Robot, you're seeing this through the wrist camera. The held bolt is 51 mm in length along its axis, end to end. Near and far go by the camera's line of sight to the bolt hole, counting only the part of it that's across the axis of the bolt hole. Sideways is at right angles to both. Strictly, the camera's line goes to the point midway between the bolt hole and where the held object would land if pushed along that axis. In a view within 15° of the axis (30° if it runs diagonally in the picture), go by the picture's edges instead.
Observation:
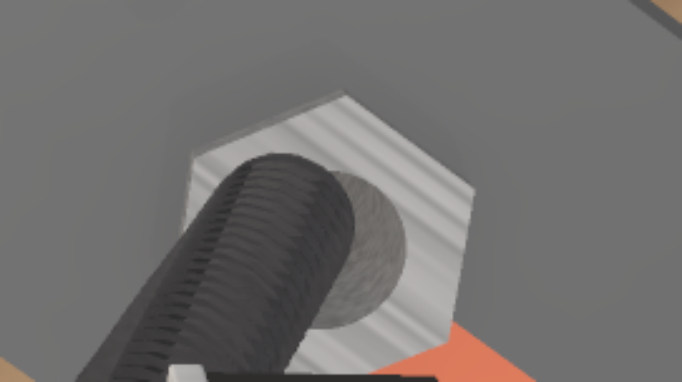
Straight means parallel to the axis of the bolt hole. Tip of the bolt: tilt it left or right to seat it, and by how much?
Left by 18°

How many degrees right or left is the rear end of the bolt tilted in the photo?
18° left.

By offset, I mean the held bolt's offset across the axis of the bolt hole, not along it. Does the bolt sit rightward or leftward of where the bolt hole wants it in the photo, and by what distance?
Leftward, 1.2 mm

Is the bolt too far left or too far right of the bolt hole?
left

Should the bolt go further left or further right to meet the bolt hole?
right

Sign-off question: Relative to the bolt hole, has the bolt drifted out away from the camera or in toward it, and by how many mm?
In toward the camera, 4.2 mm

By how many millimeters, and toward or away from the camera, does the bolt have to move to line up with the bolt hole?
4.2 mm away from the camera.
